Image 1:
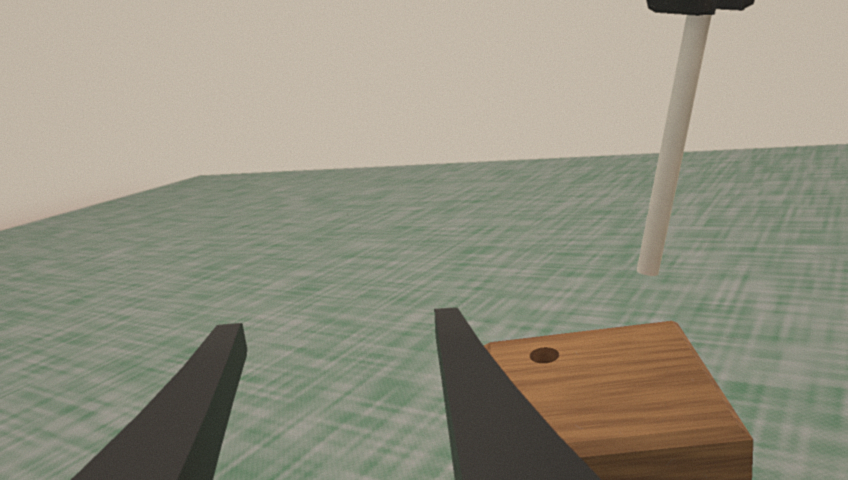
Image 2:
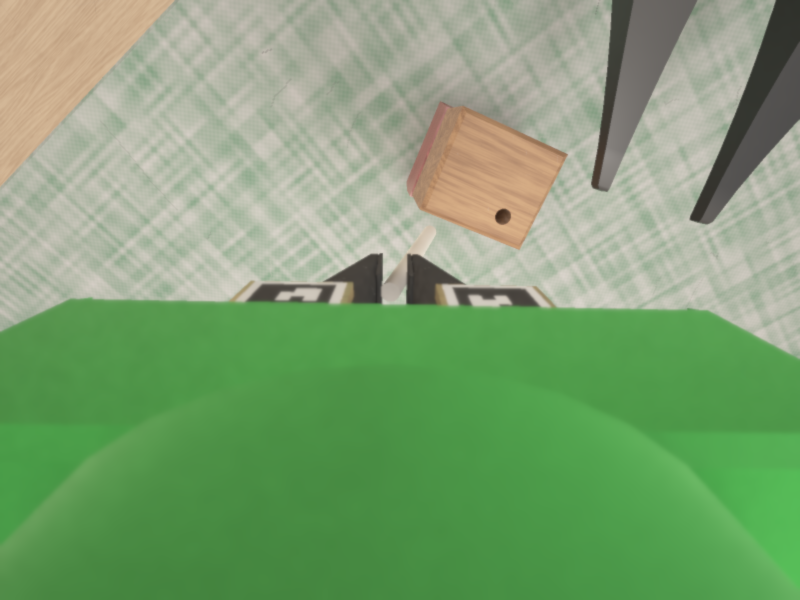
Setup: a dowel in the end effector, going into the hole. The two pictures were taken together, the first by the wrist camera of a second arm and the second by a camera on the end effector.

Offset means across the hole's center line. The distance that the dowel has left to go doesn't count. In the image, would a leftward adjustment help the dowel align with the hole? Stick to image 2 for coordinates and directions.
No

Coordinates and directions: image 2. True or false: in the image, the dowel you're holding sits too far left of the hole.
True

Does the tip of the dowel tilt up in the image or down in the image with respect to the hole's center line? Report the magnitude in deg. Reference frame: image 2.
0°

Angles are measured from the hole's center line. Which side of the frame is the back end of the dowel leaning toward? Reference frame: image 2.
Left

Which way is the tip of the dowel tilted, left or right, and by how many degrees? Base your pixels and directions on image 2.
Right, 15 degrees

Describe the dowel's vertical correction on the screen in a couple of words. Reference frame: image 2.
Move it up

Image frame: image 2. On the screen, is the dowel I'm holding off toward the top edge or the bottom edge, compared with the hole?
bottom
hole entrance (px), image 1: (544, 355)
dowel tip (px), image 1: (647, 272)
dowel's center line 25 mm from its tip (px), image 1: (668, 167)
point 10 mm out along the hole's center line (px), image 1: (540, 316)
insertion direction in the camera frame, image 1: [0.15, 0.92, 0.37]
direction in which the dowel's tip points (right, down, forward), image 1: [-0.09, 0.95, 0.29]
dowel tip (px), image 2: (429, 231)
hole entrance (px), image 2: (503, 216)
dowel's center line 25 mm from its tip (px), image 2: (419, 248)
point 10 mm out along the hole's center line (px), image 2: (510, 221)
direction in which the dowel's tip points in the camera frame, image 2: [0.19, -0.34, 0.92]
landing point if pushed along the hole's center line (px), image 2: (427, 226)
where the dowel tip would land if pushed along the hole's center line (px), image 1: (648, 308)

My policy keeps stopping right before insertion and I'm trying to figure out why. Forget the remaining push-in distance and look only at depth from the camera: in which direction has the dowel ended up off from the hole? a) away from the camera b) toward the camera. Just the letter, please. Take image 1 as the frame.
a

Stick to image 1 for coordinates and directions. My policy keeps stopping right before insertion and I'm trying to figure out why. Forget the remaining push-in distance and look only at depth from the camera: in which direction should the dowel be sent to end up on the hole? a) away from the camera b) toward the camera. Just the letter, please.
b
